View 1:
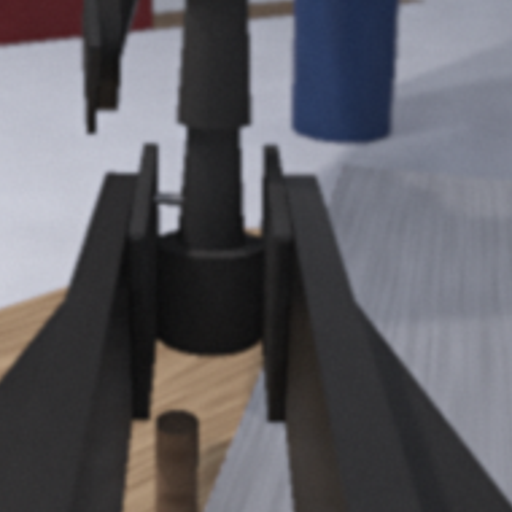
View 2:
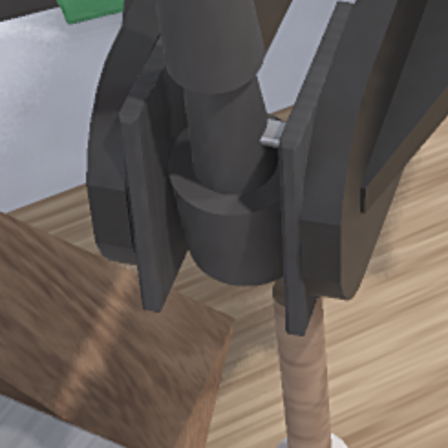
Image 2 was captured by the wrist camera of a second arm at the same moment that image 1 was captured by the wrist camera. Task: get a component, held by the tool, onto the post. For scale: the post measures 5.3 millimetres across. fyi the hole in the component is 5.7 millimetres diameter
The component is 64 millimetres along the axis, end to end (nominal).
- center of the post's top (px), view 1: (177, 422)
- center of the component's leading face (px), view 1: (208, 336)
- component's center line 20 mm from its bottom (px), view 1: (212, 170)
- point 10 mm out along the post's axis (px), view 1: (177, 347)
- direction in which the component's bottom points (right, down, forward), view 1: [-0.02, 0.99, 0.16]
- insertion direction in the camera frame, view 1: [-0.01, 0.96, 0.28]
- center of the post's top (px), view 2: (297, 290)
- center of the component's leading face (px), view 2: (250, 236)
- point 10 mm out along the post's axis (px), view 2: (291, 223)
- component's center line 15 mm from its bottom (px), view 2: (230, 136)
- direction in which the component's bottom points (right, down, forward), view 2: [0.02, 0.45, 0.90]
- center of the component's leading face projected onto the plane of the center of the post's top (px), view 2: (258, 302)
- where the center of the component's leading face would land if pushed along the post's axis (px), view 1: (207, 410)
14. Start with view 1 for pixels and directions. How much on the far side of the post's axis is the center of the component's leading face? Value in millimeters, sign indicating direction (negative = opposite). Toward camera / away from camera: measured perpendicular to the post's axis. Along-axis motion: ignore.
2.5
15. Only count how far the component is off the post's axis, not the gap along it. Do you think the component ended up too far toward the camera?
No
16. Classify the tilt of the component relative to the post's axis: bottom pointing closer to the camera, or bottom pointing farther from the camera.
closer
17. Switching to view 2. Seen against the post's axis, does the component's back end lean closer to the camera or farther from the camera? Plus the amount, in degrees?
6.8 degrees closer
